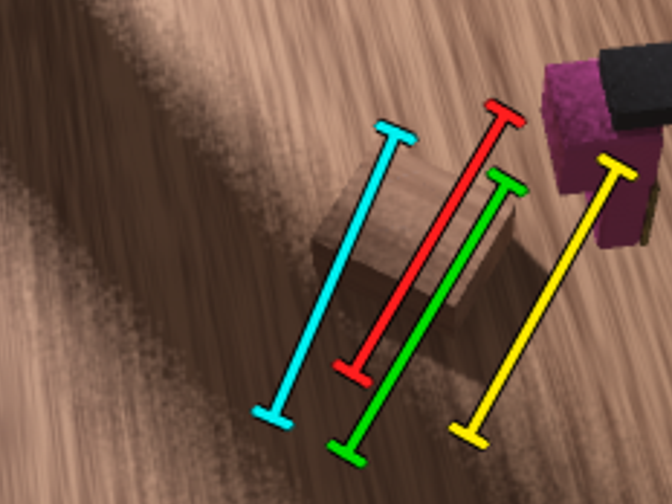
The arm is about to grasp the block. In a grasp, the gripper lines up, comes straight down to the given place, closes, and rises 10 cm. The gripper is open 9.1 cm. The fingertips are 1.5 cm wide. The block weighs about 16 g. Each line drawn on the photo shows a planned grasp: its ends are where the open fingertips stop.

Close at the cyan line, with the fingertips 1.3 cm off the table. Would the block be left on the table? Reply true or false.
false
